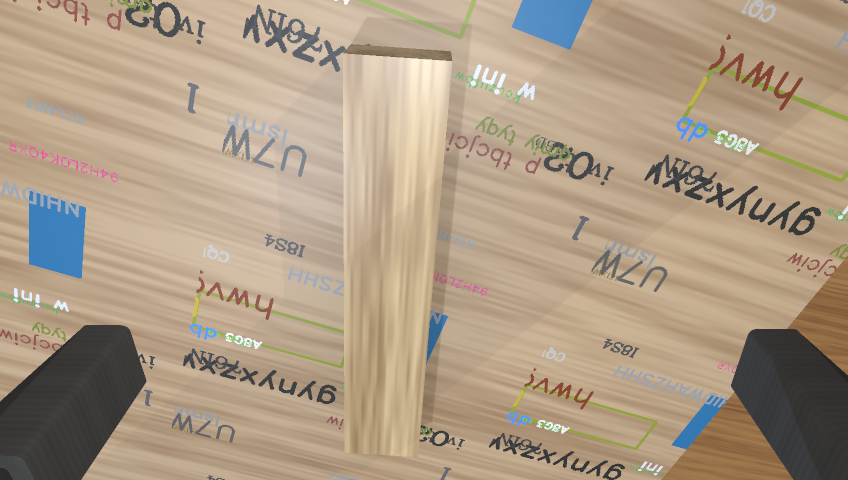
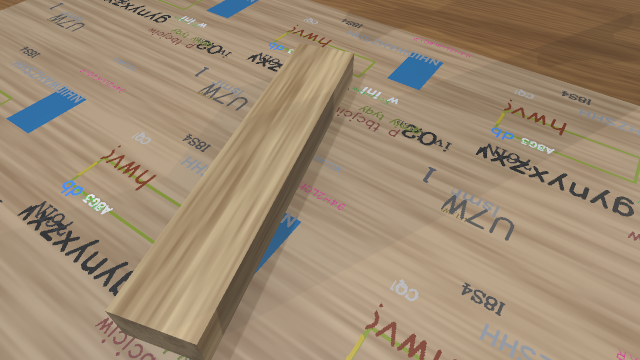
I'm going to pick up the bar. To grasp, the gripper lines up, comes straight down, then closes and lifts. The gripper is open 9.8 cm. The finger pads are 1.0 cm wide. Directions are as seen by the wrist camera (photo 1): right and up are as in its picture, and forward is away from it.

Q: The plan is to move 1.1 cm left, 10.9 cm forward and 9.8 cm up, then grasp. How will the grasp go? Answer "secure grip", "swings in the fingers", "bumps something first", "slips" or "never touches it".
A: never touches it

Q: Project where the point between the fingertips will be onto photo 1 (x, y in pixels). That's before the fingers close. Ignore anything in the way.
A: (397, 23)
